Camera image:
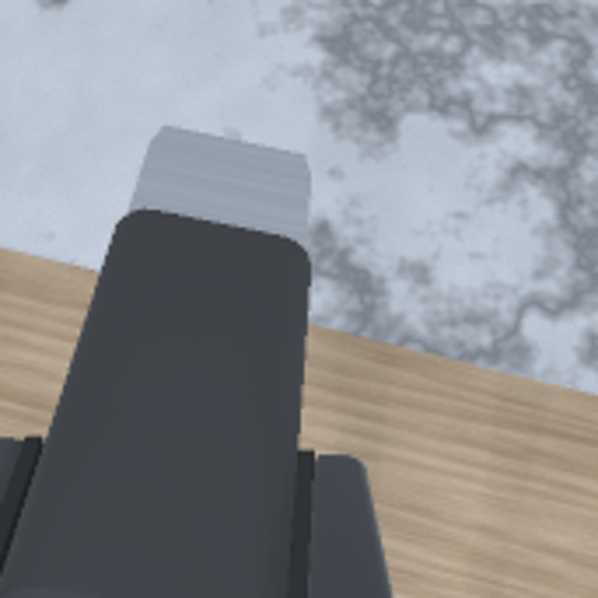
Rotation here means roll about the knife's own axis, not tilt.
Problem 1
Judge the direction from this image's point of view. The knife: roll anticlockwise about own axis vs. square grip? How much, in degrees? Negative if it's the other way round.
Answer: -10

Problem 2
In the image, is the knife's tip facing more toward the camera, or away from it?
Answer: away
